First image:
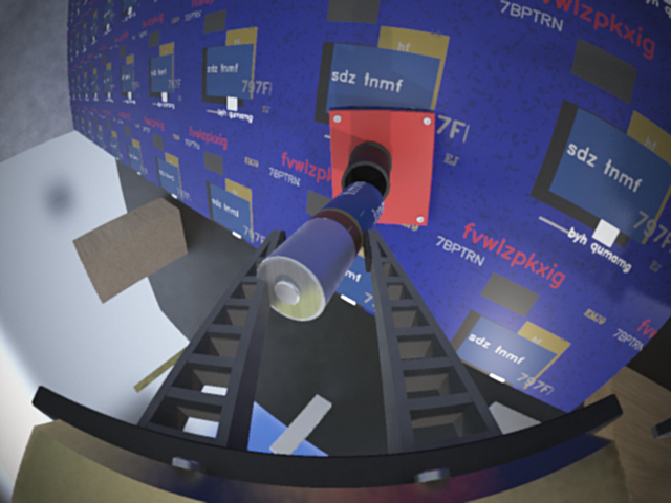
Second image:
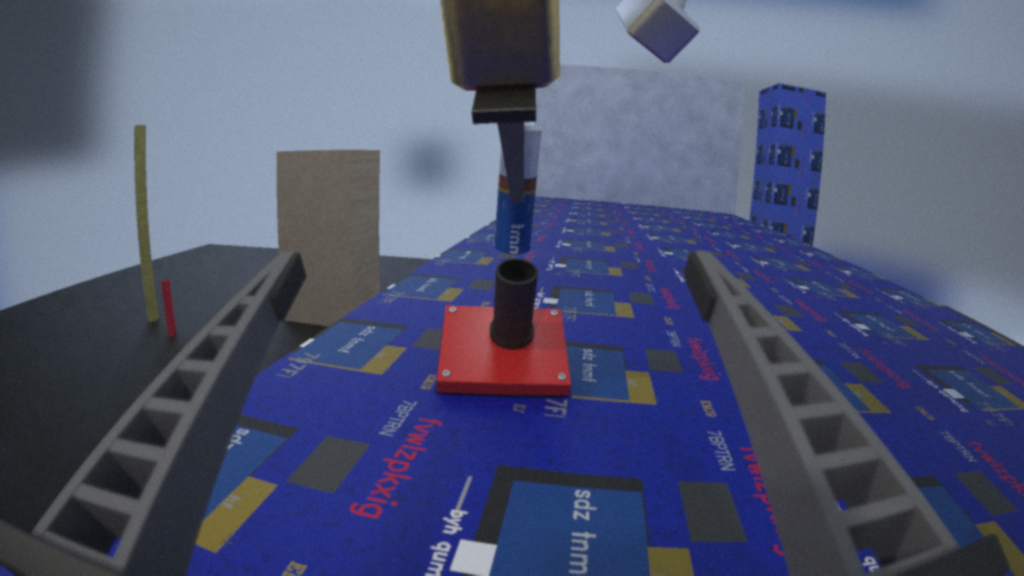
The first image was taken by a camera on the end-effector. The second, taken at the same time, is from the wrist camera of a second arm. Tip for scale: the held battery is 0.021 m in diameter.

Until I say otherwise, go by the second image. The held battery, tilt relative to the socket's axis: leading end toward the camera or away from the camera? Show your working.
If it were straight, the held battery would be seen about 56° from end-on
It's seen about 67° from end-on
Its rear end leans 67 - 56 = 11° away from the camera, so its leading end points toward the camera
Final answer: Toward
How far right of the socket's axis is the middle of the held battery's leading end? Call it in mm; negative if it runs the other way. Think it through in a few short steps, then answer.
Leading end at [512, 247], socket at [517, 270]
Gap along the axis ≈ 16.0 mm
Pushed straight in, it lands at [510, 269]
Its miss has a component of 6.6 px left
Scale that way ≈ 1.68 px/mm
Offset = 6.6 / 1.68 = 3.9 mm
Final answer: -3.9
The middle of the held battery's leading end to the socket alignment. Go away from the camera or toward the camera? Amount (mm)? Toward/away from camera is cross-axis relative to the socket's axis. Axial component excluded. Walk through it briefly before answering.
The second image: leading end at [512, 247], socket at [517, 270]
The first image: leading end at [362, 203], socket at [365, 185]
Let g be the gap along the axis, d the offset away from the second image's camera, and s the offset to the right in the second image
s ≈ -3.9 mm
In the second image it looks 12.8 mm out along the axis: 0.8 g + 0.6 d = 12.8
In the first image it looks 0.4 mm across the axis (right is positive): -0.99 d - 0.14 s = 0.4
Solving: g = 15.9 mm, d = 0.1 mm
Final answer: Toward, 0.1 mm
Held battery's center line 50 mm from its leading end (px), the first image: [318, 255]
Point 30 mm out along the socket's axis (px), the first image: [360, 206]
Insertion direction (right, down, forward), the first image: [0.16, -0.51, 0.85]
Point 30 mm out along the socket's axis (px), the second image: [520, 227]
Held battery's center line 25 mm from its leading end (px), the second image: [515, 206]
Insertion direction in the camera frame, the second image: [-0.06, 0.78, 0.63]
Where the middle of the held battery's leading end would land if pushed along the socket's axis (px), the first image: [364, 192]
